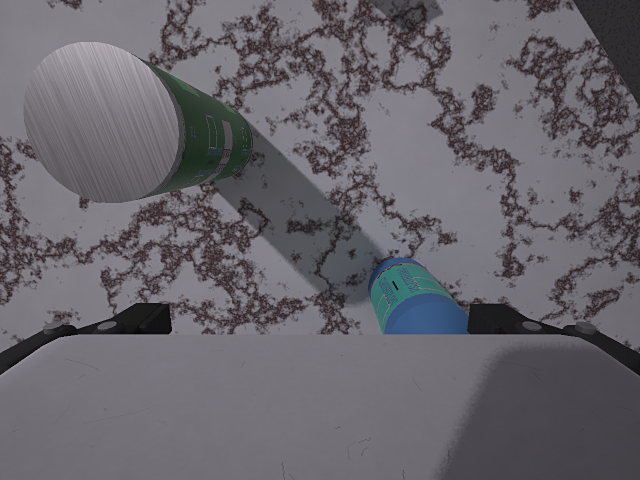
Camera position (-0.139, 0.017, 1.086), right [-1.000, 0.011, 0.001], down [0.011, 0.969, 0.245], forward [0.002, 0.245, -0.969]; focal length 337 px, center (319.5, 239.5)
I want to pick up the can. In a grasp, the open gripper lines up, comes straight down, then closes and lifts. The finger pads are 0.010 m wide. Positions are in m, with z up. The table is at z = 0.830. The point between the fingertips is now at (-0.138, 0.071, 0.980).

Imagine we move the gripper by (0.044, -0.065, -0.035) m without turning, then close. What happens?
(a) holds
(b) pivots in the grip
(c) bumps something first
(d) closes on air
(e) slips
c

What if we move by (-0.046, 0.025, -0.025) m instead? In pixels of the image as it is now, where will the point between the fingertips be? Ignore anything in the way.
(426, 341)

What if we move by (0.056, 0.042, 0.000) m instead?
(173, 420)

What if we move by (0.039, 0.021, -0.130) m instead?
(267, 260)

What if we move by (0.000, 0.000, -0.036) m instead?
(319, 279)
